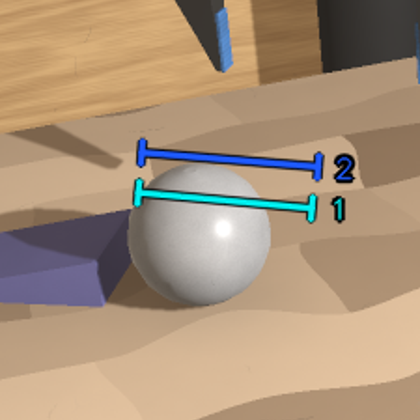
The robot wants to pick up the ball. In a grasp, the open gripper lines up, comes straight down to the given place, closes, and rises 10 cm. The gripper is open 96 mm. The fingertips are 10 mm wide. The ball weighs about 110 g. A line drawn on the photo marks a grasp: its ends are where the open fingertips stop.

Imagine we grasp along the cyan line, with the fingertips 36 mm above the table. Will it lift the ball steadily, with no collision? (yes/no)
no
